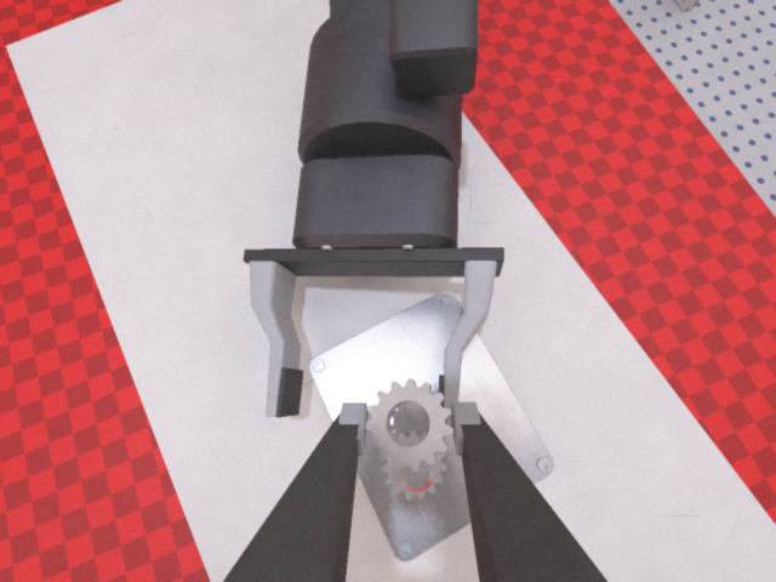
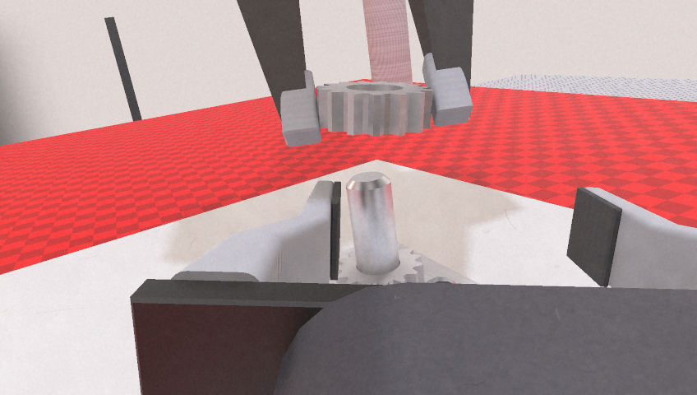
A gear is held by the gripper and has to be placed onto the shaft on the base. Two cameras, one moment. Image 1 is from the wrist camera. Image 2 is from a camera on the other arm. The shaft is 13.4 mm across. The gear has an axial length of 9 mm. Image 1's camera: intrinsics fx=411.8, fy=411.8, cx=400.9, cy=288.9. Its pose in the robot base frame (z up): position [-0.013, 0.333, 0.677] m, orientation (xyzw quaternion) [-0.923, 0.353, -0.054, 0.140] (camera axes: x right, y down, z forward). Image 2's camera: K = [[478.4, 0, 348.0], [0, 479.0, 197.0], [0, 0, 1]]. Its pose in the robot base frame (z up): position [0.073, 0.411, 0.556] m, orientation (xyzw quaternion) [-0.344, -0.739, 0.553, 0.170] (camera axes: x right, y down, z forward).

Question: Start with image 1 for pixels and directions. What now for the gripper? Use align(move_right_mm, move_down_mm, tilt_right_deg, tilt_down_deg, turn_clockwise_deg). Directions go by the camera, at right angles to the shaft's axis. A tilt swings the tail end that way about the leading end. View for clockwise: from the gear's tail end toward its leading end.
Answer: align(2.2, 17.6, 8, 1, 0)
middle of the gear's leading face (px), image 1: x=411, y=423
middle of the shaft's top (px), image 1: x=416, y=473
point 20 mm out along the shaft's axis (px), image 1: x=418, y=481
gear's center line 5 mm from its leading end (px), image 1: x=409, y=423
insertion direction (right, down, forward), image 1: [0.00, 0.30, 0.95]
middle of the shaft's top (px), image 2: x=367, y=176
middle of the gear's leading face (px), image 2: x=373, y=124
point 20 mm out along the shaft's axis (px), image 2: x=359, y=108
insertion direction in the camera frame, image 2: [0.13, 0.94, 0.33]
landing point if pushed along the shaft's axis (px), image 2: x=381, y=194
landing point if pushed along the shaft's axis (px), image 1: x=410, y=422
